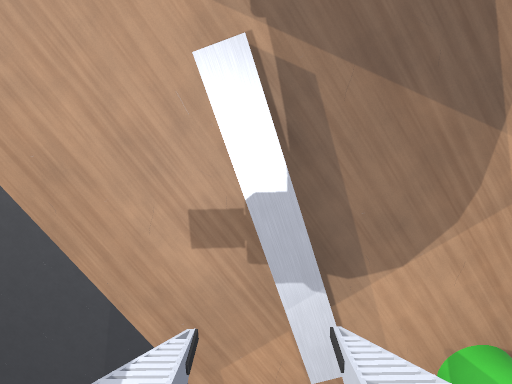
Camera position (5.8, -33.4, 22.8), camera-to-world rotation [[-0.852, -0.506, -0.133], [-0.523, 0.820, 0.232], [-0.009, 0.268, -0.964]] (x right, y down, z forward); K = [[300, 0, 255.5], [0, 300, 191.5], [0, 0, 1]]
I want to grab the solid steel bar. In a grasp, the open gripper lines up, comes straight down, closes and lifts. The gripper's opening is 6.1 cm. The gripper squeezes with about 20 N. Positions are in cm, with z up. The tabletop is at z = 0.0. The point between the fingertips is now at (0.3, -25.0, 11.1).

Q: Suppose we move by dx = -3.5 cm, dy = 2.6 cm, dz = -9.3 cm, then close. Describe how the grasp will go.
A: A finger hits the solid steel bar on the way in.

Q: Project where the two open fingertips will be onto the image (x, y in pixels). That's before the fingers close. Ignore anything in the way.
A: (243, 292) and (320, 290)

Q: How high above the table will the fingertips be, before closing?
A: 1.8 cm
